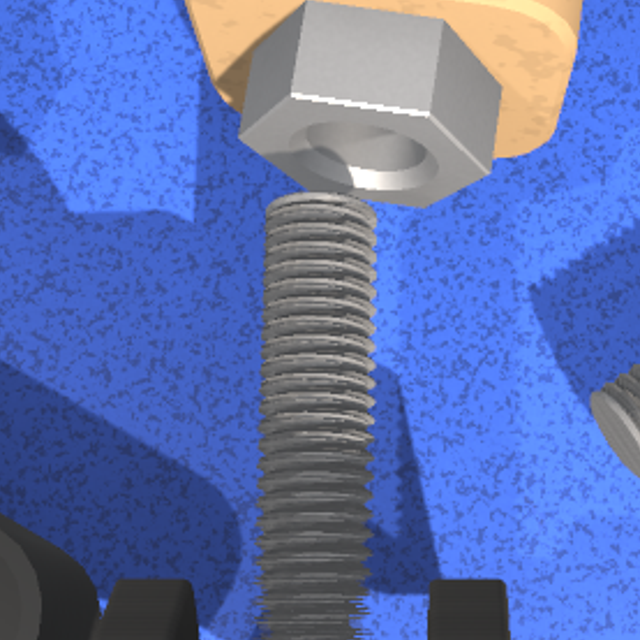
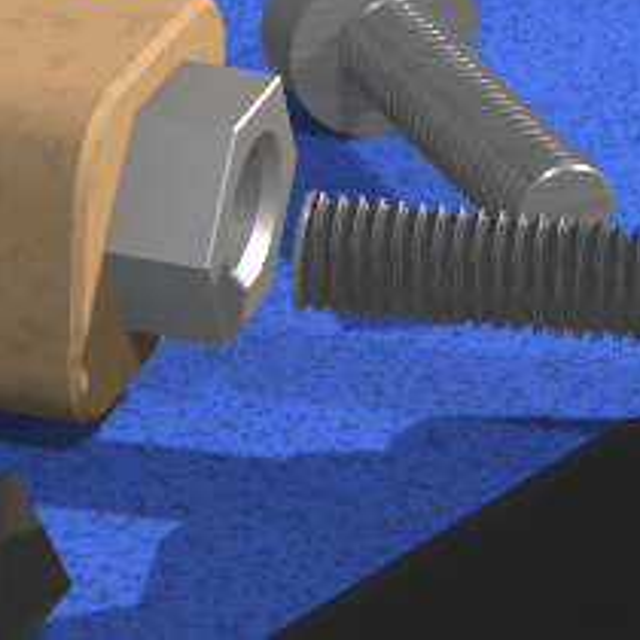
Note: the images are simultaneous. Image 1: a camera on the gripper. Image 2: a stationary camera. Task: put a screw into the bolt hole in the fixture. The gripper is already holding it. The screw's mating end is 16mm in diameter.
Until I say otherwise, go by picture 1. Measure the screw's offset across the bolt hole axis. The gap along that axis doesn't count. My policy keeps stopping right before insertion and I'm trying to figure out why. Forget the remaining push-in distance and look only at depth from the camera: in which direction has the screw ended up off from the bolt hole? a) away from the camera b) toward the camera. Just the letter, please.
a
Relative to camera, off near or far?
Far
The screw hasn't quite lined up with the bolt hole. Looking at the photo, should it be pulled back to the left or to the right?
It should be pulled back to the right.
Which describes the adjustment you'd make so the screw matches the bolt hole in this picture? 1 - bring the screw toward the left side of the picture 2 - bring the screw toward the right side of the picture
2
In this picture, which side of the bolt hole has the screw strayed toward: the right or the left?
It has strayed toward the left.
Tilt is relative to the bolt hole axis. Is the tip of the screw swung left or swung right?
It's swung left.
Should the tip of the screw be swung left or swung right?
It should be swung right.
